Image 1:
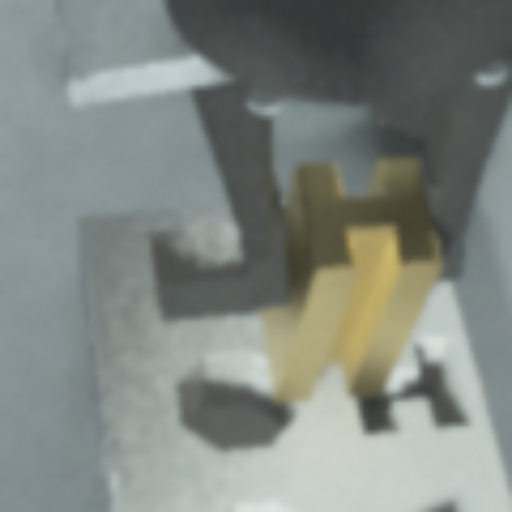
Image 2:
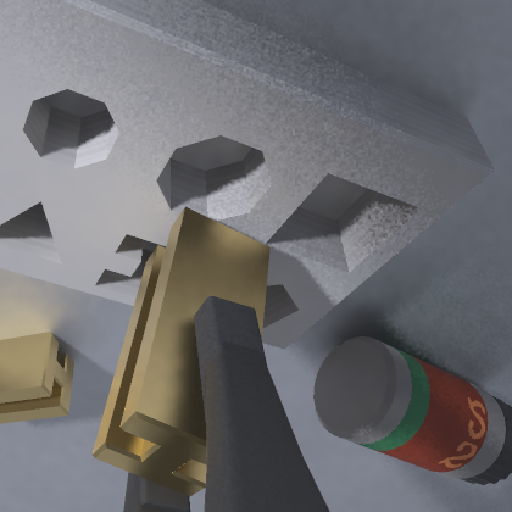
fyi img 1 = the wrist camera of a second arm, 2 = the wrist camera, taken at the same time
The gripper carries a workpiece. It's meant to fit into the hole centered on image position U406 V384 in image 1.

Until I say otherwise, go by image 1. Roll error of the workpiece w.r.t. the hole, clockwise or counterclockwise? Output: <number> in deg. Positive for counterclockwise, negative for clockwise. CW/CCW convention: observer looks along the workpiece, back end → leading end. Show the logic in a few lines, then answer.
Across its leading end, its midline runs from [269, 355] to [369, 347]
Matched to the hole, that would run from [269, 355] to [369, 347]
So it's rolled about 0°
So: 0
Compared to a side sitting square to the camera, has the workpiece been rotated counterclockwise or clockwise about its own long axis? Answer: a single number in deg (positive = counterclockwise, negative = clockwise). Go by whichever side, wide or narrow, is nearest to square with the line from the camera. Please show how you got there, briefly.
Across its leading end, its midline runs from [269, 355] to [369, 347]
Square to the camera, that would run from [271, 334] to [368, 368]
So it's rolled about 27° counterclockwise
So: +27
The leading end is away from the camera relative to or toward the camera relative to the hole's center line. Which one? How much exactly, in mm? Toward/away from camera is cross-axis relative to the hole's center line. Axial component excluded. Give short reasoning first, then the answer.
Image 1: leading end at [320, 351], hole at [406, 384]
Image 2: leading end at [205, 253], hole at [149, 273]
Let g be the gap along the axis, d the offset away from image 1's camera, and s the offset to the right in image 1
s ≈ -19.5 mm
In image 1 it looks 2.4 mm out along the axis: 0.59 g + 0.81 d + 0.04 s = 2.4
In image 2 it looks 14.2 mm across the axis (right is positive): 0.72 d - 0.69 s = 14.2
Solving: g = 4.0 mm, d = 1.0 mm
So: away, 1.0 mm
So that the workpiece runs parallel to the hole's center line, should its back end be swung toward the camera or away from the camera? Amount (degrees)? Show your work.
Leading end at [320, 351]
50 mm back along its center line: [361, 232]
If it were straight, that would be at [345, 193]
The difference has a component of 31.5 px toward the camera
At about 3.98 px/mm, that's 31.5 / 3.98 = 7.9 mm
Its back end leans asin(7.9 / 50) = 9° that way, so its leading end points away from the camera
So: away, 9°
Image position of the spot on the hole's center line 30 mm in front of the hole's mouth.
[427, 298]
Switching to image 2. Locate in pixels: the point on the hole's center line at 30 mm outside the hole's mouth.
[146, 367]
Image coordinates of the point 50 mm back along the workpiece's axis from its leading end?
[172, 427]
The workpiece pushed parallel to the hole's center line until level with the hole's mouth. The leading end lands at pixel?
[205, 241]
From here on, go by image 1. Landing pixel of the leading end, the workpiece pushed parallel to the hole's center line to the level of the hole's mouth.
[318, 362]
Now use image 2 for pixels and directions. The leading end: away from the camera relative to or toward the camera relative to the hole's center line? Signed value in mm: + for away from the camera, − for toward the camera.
-12.6
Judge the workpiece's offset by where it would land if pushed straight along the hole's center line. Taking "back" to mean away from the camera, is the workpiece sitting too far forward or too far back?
too far forward
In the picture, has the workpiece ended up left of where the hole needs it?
No
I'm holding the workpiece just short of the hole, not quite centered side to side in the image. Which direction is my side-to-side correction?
Leftward.
